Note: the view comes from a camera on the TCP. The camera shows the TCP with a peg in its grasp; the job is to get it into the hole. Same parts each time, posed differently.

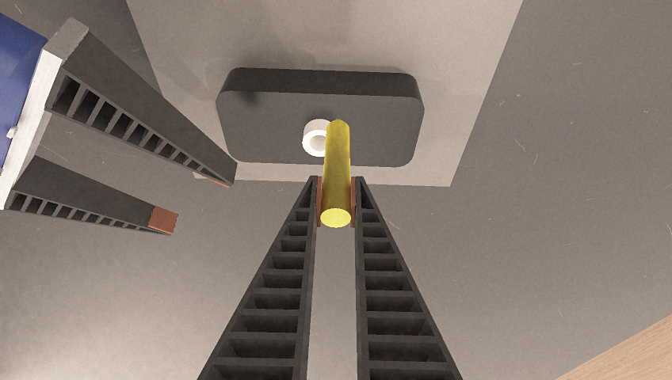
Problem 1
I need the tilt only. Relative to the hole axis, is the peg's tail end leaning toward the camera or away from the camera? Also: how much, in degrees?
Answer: 0°
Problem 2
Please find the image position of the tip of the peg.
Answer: [338, 121]
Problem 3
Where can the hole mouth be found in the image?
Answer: [319, 143]
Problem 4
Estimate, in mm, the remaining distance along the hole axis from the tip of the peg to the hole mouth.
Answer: 9.3 mm

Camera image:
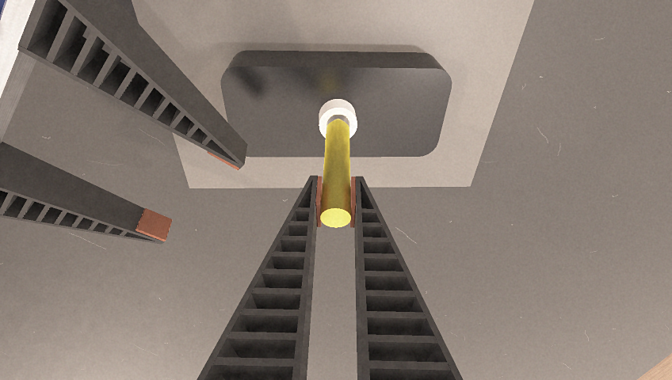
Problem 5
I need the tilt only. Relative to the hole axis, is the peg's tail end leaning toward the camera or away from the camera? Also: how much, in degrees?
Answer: away, 8°
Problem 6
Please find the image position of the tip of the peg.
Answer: [338, 121]
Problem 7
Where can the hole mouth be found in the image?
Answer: [338, 125]
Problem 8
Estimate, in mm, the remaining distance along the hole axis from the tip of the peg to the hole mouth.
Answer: 0.5 mm

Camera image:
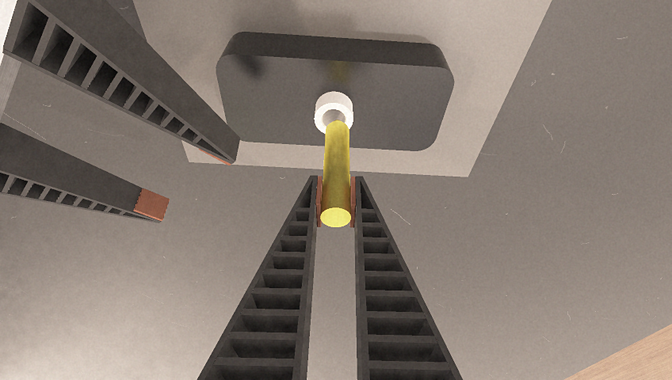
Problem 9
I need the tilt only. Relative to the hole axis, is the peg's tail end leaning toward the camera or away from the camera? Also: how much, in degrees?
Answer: toward, 1°
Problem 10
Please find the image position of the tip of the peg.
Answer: [337, 122]
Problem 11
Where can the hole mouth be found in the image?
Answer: [333, 119]
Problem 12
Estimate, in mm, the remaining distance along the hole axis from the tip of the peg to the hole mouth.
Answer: 0.2 mm

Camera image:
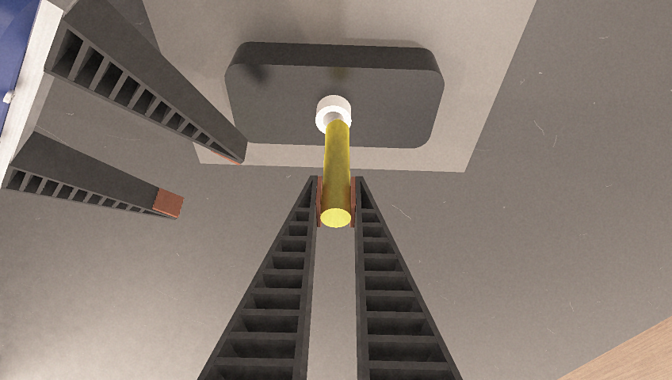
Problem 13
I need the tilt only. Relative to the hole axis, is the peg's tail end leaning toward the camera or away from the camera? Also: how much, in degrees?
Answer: 0°
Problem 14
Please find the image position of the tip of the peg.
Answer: [337, 121]
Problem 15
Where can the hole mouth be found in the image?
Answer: [333, 121]
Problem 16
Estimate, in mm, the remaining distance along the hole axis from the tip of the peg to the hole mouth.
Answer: 10.9 mm

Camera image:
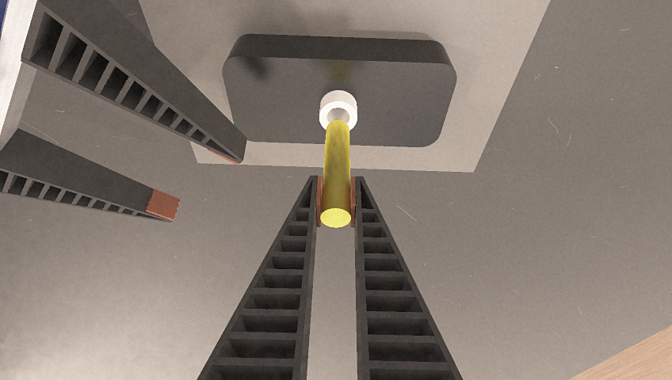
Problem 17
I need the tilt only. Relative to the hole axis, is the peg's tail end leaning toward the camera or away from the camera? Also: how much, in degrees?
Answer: 0°
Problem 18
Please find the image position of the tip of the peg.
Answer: [338, 121]
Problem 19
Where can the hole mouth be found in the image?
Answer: [338, 118]
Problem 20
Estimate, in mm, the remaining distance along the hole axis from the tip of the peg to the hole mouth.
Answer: 3.2 mm

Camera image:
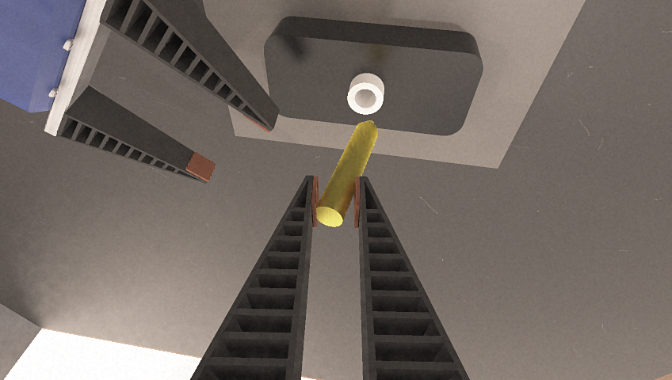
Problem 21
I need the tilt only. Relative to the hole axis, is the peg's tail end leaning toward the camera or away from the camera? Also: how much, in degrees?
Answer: away, 1°
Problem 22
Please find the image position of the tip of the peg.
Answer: [370, 123]
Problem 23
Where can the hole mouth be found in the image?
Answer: [365, 99]
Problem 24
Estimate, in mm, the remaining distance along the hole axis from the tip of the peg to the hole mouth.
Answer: 21.6 mm

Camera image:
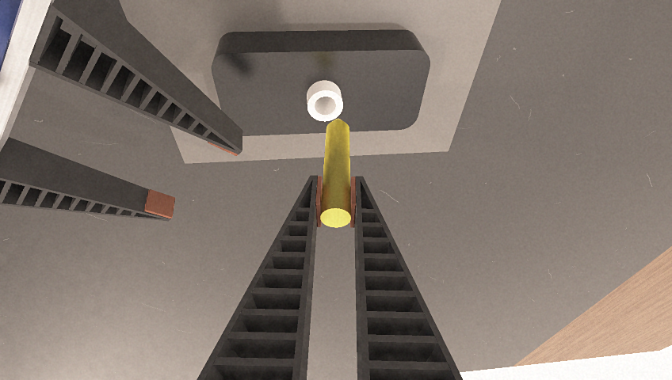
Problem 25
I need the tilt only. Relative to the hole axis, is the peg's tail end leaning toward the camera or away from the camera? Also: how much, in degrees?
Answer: toward, 1°
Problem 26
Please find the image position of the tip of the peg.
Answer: [338, 121]
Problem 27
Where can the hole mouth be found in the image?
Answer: [325, 106]
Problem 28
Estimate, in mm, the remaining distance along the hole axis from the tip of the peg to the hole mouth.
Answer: 17.7 mm

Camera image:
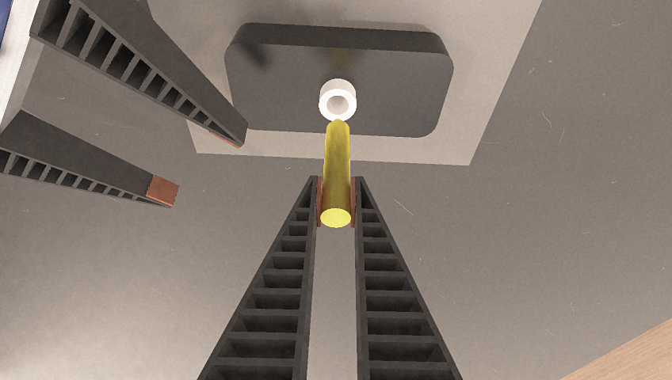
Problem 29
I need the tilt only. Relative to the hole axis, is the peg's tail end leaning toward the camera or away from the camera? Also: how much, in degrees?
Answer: away, 1°
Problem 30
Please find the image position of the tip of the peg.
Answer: [338, 121]
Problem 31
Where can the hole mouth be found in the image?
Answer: [337, 105]
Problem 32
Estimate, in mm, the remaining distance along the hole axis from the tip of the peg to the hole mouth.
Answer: 10.4 mm
